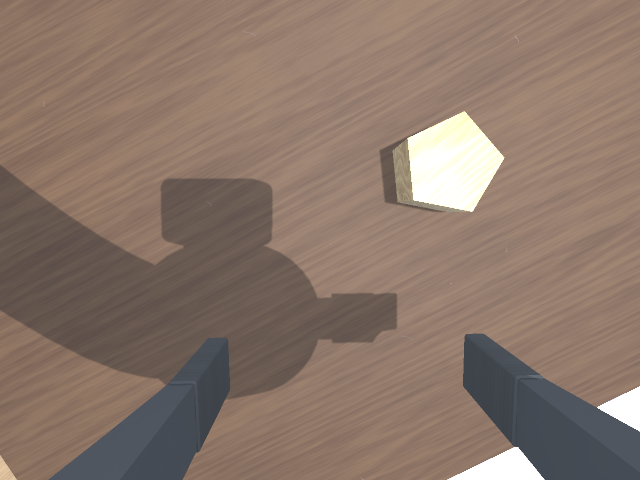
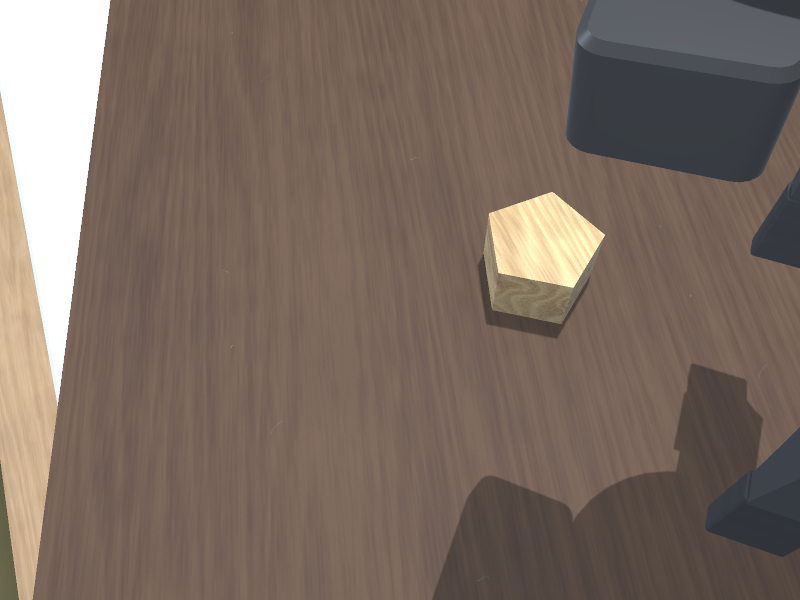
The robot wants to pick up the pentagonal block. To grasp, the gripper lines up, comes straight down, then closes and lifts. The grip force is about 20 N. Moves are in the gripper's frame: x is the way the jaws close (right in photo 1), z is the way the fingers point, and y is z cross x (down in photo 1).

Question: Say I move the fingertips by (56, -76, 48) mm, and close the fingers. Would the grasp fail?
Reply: No.

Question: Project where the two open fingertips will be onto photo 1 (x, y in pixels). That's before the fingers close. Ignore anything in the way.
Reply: (363, 170) and (533, 168)

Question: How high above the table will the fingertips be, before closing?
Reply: 14 mm

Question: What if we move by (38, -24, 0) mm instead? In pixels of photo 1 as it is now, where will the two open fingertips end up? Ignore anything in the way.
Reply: (333, 299) and (570, 295)

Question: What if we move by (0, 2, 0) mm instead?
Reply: (229, 368) and (462, 364)

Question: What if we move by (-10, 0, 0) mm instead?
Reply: (202, 364) and (436, 361)

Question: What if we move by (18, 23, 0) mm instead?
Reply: (279, 421) and (507, 417)

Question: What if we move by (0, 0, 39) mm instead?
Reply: (252, 325) and (425, 322)

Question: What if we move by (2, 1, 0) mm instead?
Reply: (234, 365) and (467, 362)
